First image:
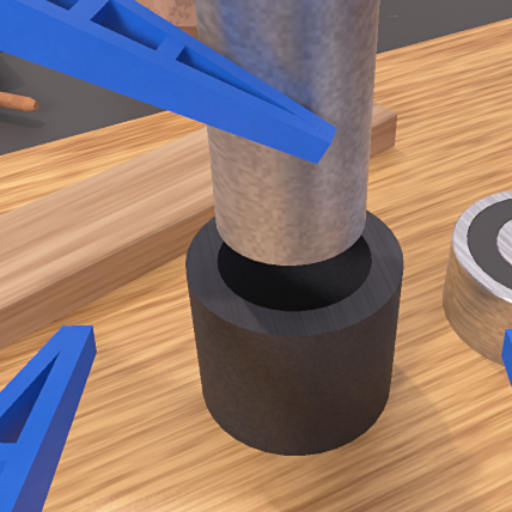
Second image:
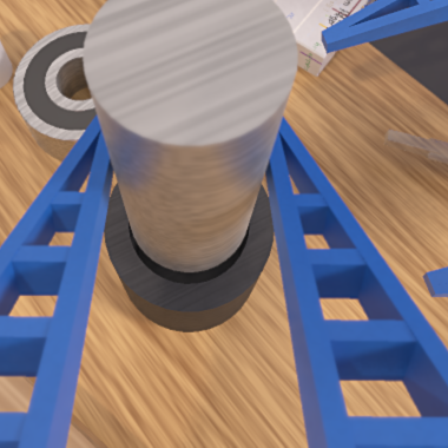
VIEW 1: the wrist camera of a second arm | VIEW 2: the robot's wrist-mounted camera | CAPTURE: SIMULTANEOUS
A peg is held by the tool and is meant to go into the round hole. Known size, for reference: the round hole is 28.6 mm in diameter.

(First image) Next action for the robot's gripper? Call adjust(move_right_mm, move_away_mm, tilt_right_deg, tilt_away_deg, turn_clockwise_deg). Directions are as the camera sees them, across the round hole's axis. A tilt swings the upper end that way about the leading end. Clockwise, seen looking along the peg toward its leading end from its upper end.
adjust(0.6, -0.1, 0, 0, 0)
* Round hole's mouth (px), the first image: (294, 257)
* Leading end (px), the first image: (290, 216)
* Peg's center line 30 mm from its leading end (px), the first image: (288, 59)
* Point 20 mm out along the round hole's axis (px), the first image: (293, 167)
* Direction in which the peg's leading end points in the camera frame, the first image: [0.01, 0.73, 0.68]
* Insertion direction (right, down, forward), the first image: [0.01, 0.73, 0.68]
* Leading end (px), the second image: (189, 210)
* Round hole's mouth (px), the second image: (189, 220)
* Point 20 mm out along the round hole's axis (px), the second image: (189, 191)
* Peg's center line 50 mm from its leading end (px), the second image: (190, 98)
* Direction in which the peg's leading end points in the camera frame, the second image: [0.00, 0.52, 0.86]
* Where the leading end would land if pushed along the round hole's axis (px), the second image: (189, 223)
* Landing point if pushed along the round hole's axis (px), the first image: (291, 256)
